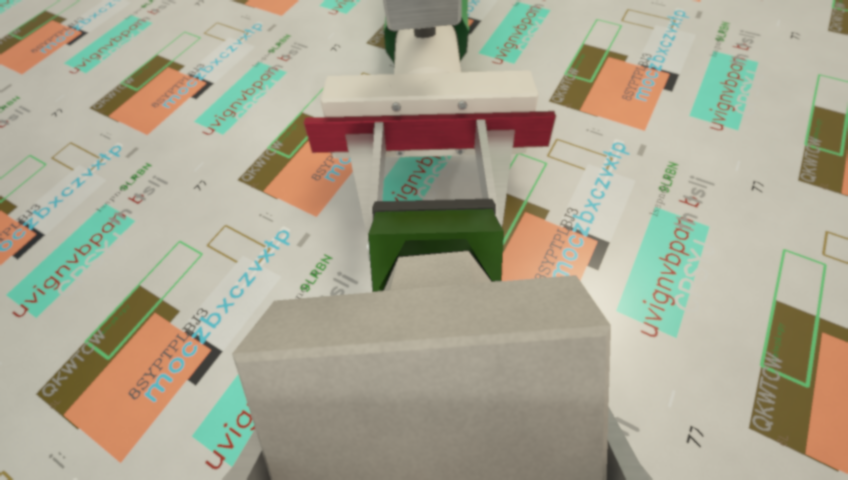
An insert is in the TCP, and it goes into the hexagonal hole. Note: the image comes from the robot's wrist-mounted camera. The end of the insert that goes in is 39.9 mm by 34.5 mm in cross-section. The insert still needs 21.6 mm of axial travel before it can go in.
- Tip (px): [439, 307]
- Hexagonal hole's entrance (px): [436, 286]
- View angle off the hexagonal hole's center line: 27 deg
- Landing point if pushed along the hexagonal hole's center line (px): [437, 276]
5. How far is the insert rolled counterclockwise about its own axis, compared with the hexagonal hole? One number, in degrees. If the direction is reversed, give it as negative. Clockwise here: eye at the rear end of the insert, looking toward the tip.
5
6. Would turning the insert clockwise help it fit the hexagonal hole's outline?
Yes.
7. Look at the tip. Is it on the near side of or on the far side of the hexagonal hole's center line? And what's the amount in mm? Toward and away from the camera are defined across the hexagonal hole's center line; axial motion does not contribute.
Near side, 4 mm
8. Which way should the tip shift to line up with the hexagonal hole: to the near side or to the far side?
Far side
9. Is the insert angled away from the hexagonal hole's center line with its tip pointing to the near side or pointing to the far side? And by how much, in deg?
Far side, 1 deg
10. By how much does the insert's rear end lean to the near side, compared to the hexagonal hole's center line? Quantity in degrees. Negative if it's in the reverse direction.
1
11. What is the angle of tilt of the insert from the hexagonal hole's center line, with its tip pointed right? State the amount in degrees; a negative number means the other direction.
3
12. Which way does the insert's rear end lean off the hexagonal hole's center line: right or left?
Left
